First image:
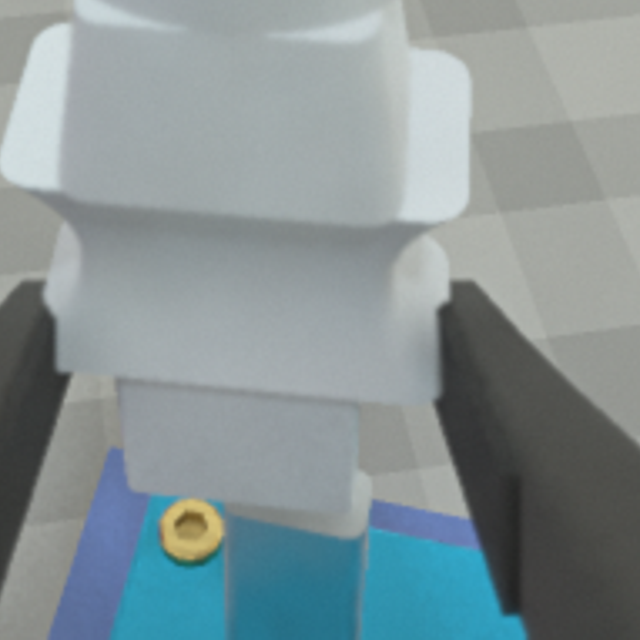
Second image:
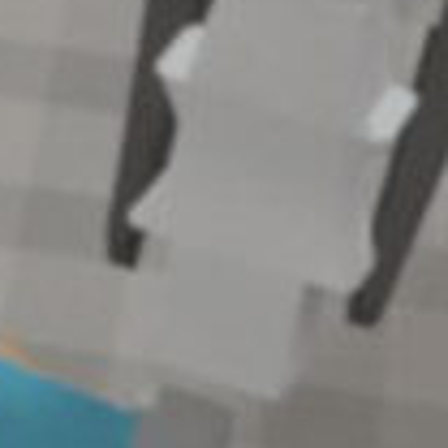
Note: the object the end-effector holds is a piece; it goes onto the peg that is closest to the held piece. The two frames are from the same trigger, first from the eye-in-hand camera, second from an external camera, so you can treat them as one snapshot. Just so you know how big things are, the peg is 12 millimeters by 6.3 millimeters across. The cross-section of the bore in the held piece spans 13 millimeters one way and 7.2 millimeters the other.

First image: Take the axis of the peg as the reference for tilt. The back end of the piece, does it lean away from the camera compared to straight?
No
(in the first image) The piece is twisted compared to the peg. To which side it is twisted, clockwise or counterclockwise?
Counterclockwise
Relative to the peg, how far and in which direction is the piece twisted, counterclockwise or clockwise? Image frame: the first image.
It's twisted 6° counterclockwise.
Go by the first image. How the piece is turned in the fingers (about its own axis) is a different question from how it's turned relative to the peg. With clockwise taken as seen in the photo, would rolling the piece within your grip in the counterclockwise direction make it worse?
No
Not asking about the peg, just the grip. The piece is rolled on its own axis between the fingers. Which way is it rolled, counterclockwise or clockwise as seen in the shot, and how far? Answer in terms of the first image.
Clockwise, 7°
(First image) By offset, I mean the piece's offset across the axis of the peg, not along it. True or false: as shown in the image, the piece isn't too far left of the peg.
False
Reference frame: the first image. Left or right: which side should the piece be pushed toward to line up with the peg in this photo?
right
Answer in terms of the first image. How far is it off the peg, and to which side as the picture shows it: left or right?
4 mm to the left
